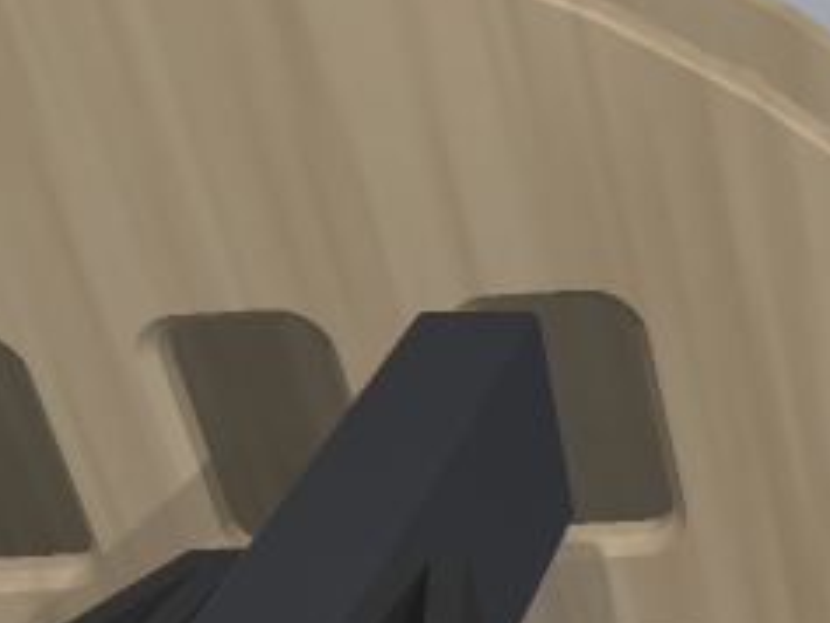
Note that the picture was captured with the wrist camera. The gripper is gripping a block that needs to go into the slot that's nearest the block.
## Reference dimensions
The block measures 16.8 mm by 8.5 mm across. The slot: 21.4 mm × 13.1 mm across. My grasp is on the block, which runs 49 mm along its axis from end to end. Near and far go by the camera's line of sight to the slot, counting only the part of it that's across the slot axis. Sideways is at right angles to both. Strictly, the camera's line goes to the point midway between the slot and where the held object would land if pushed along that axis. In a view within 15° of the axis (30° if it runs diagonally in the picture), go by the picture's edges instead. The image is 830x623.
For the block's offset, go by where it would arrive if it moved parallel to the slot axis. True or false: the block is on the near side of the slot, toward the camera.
True

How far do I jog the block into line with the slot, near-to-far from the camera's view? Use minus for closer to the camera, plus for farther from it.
+6.7 mm

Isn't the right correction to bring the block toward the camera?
No

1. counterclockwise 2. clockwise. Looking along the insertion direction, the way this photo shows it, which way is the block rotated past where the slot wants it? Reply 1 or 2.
2

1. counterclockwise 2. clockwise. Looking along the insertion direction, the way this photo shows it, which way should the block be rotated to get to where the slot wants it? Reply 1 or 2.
1

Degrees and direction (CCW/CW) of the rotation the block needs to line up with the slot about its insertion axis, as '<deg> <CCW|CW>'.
3 CCW

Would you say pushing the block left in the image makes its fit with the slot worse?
Yes

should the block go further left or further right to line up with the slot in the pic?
further right
